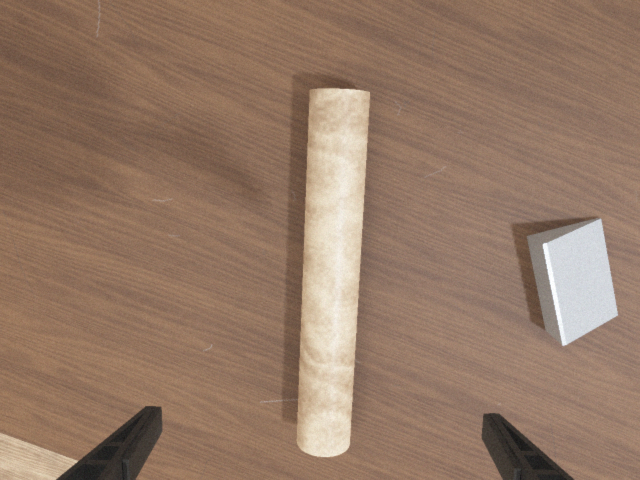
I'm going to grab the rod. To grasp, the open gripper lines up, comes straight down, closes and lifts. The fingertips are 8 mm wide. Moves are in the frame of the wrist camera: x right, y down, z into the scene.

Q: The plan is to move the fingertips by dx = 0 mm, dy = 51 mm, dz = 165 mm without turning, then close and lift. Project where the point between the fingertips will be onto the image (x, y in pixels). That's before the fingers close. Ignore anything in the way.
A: (320, 413)

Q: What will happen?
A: It's held firmly, and lifts cleanly.
